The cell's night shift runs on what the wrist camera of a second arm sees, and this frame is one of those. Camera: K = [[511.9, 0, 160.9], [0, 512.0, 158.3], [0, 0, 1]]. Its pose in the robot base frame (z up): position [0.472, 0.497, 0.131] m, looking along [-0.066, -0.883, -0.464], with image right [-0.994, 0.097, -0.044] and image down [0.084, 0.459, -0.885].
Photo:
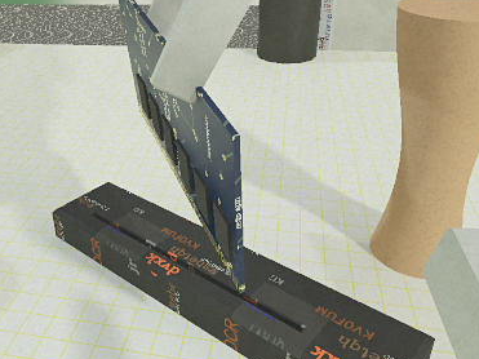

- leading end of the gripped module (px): (181, 183)
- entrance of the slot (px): (181, 261)
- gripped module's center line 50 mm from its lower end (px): (163, 51)
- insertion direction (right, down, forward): [0.04, 0.88, 0.46]
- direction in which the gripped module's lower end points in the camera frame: [0.13, 0.75, 0.65]
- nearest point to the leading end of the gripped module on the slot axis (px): (179, 191)
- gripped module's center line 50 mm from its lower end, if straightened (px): (177, 35)
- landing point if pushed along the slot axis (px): (183, 252)
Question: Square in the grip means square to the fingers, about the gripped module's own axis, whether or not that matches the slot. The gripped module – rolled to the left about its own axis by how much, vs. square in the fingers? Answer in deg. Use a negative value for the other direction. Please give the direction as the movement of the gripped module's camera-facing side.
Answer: -9
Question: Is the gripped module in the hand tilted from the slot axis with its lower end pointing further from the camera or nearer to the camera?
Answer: further
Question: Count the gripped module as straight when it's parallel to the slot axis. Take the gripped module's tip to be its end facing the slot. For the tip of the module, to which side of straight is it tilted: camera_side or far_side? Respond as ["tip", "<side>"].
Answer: ["tip", "far_side"]
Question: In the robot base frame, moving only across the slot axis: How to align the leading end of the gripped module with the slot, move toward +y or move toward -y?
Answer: +y
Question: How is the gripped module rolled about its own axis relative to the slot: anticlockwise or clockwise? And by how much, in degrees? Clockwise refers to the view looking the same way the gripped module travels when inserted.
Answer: clockwise, 29°
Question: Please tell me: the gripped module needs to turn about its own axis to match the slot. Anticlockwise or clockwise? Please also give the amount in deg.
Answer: anticlockwise, 29°
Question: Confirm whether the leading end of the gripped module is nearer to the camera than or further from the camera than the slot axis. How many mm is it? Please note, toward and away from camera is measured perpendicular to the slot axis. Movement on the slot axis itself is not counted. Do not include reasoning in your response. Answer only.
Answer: further, 5.4 mm
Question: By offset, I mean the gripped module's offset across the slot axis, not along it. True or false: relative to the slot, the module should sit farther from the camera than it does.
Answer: False
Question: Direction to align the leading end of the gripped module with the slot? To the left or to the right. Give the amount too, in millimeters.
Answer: left, 0.9 mm
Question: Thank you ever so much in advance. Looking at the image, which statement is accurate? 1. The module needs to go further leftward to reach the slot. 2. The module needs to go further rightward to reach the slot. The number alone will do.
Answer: 1
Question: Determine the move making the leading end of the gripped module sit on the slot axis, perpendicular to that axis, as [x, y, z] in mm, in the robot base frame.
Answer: [1.5, 5.3, 0.0]
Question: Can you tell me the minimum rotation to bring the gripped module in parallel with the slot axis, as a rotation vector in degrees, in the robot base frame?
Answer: [12, -6, 0]
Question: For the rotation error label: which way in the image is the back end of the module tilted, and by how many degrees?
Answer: Left, 5°
